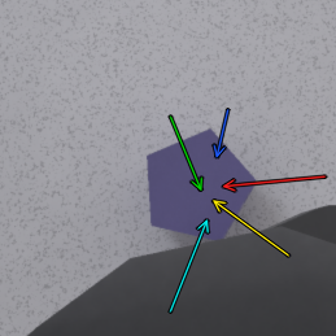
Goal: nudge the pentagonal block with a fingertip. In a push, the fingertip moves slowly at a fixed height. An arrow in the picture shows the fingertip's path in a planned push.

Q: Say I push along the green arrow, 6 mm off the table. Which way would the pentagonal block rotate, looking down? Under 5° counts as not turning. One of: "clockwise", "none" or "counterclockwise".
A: none
